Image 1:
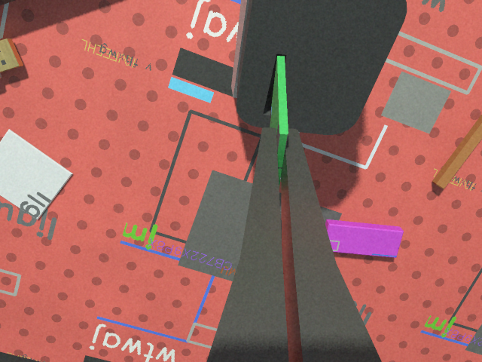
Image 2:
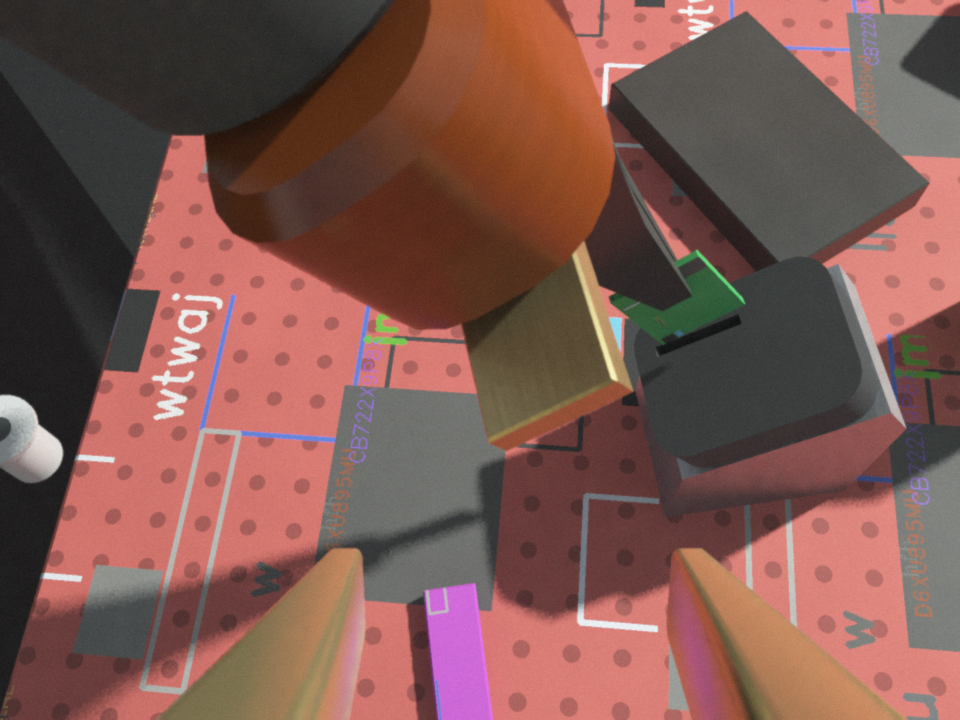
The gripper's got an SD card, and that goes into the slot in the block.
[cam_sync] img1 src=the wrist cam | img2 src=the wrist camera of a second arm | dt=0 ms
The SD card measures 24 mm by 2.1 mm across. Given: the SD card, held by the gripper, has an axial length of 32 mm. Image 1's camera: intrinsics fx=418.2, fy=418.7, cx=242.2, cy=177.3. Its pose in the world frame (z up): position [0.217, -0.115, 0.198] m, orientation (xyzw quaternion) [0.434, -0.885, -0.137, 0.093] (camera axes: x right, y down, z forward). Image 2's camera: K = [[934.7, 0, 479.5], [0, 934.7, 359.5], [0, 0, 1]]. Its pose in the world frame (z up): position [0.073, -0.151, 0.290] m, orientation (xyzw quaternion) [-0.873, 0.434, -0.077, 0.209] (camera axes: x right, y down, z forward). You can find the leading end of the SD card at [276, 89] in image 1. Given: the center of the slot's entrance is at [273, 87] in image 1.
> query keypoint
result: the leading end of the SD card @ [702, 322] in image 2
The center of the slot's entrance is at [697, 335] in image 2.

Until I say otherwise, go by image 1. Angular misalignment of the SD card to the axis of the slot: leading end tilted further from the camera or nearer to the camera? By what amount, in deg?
Further, 1°

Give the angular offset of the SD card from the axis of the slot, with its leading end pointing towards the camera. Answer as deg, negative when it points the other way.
-1

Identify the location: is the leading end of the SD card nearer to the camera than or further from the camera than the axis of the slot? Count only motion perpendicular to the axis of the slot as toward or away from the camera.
Nearer

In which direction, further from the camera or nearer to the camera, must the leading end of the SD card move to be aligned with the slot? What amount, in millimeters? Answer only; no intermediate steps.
Further, 4.3 mm

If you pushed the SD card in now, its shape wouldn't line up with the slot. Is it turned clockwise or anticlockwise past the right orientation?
It's turned anticlockwise past it.

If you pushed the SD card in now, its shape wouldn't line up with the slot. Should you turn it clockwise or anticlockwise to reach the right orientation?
Turn it clockwise.
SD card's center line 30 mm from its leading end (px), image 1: [278, 161]
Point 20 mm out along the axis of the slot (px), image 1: [275, 130]
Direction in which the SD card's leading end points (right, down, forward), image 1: [0.04, -0.76, 0.65]
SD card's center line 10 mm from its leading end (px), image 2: [687, 308]
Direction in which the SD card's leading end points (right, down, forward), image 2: [0.55, 0.30, 0.77]
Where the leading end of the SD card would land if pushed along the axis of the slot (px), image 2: [711, 329]
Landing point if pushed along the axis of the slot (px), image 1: [276, 76]
